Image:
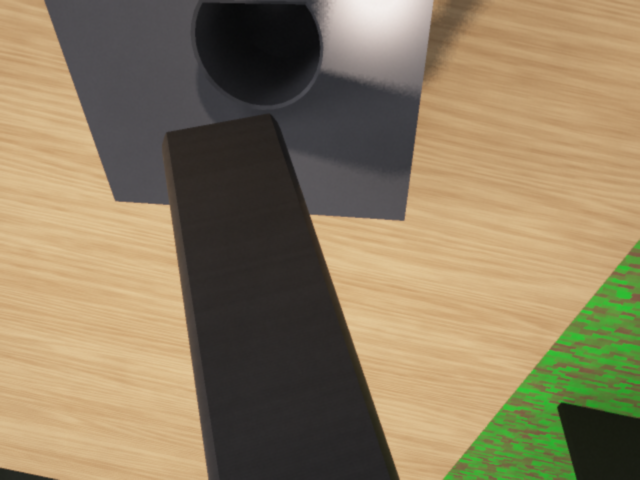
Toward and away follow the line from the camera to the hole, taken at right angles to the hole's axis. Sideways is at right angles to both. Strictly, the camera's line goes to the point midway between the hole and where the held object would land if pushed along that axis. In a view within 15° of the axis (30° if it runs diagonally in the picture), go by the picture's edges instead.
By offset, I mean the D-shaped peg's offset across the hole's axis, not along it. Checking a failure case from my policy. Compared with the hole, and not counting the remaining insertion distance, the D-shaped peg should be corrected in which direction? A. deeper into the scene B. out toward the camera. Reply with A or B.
B
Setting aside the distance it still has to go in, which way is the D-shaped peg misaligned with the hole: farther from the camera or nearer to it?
Farther
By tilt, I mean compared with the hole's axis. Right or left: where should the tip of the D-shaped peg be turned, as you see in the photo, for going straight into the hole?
right
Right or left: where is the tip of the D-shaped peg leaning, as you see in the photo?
left
